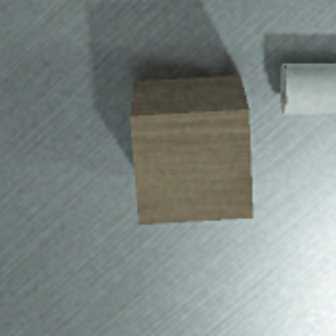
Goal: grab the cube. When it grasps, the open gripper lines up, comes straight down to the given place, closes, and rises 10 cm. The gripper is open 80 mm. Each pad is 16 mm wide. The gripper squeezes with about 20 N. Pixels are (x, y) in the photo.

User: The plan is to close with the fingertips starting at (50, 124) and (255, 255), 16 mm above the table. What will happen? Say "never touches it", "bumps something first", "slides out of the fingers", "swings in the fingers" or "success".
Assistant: slides out of the fingers
